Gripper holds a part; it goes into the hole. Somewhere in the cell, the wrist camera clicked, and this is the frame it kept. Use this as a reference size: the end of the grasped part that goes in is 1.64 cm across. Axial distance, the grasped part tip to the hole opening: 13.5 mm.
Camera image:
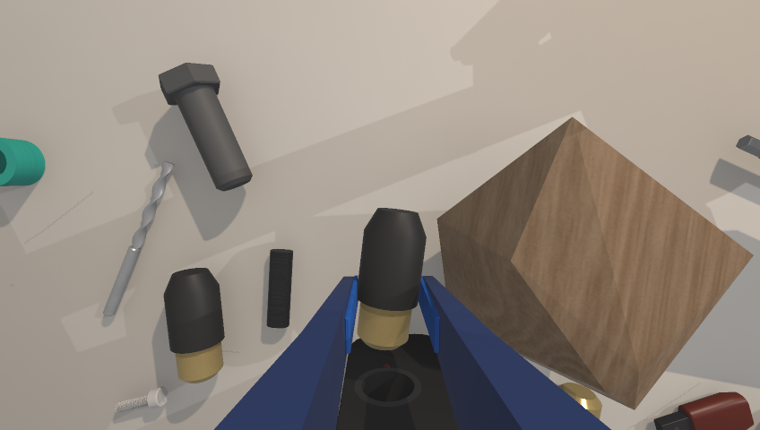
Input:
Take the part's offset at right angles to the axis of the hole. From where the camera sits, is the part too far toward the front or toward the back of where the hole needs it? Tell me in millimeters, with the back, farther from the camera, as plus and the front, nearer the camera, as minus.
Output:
+2.0 mm

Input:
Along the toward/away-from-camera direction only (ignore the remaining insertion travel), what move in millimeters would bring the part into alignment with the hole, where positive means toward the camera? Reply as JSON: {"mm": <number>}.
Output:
{"mm": 2.0}

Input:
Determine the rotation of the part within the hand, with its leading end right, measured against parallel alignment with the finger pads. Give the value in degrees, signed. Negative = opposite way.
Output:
-7

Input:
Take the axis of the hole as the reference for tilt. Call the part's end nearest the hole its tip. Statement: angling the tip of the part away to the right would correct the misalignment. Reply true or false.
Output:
true

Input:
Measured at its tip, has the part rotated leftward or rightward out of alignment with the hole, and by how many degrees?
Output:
Leftward, 8°
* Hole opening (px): [387, 385]
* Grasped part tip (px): [381, 341]
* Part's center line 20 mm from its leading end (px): [389, 280]
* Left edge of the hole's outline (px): [361, 385]
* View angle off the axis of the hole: 59°
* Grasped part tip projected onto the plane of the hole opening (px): [382, 381]
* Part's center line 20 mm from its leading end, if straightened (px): [380, 280]
